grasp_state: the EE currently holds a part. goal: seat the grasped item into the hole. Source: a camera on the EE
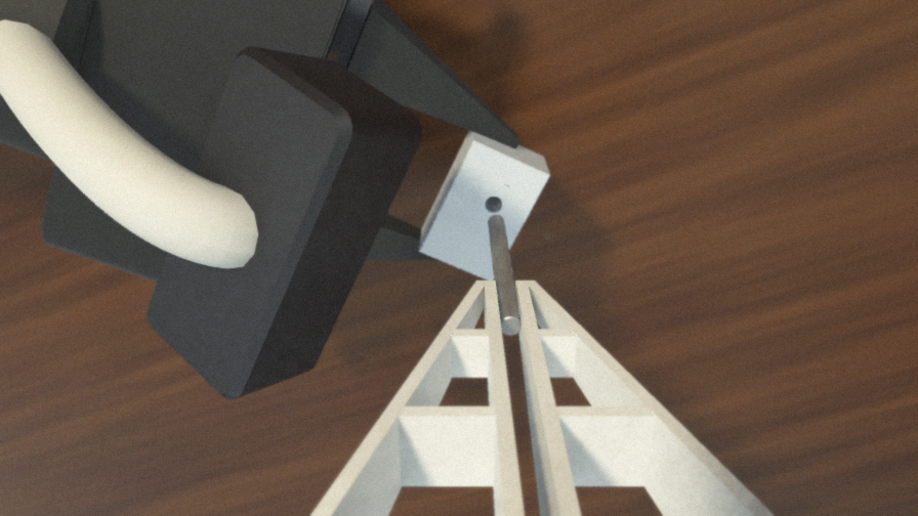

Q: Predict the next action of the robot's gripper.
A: It's lined up and straight, so guide it straight in.
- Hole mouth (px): [493, 204]
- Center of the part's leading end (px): [496, 221]
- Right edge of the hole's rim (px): [502, 203]
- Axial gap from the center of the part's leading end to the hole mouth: 11.6 mm
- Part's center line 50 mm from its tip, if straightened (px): [509, 325]
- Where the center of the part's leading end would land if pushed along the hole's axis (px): [493, 204]
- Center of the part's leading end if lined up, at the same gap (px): [495, 221]
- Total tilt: 0°
